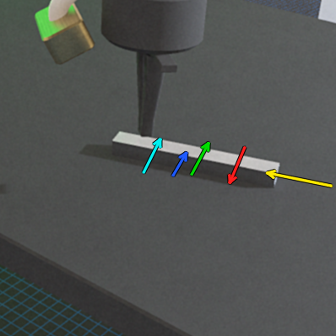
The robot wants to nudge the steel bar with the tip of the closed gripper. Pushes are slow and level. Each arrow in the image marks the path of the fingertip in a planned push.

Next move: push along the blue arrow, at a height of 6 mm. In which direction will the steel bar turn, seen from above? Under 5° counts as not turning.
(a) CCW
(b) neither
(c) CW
c
